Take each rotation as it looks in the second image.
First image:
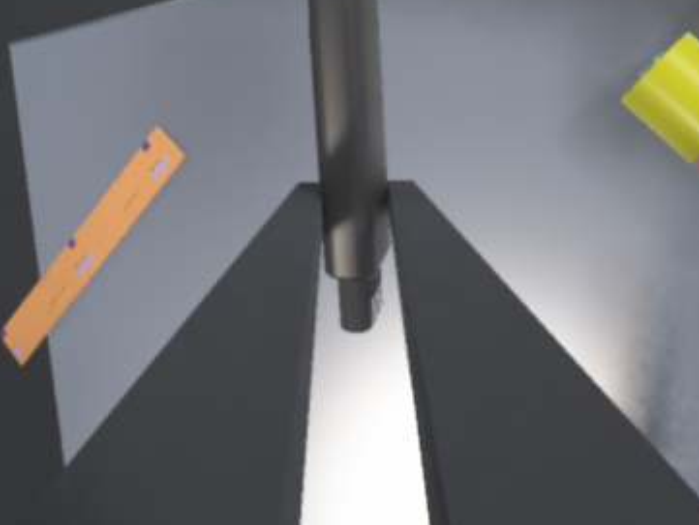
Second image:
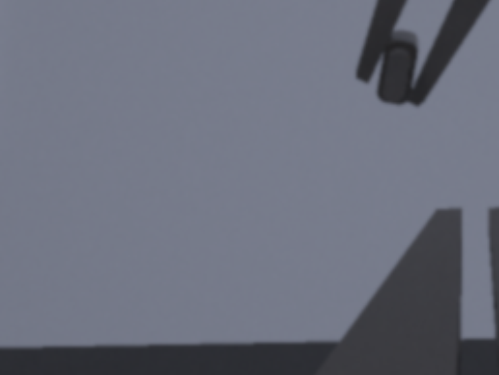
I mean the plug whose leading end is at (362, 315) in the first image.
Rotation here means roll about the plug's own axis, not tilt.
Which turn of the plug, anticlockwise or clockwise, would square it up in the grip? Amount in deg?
Clockwise, 14 degrees
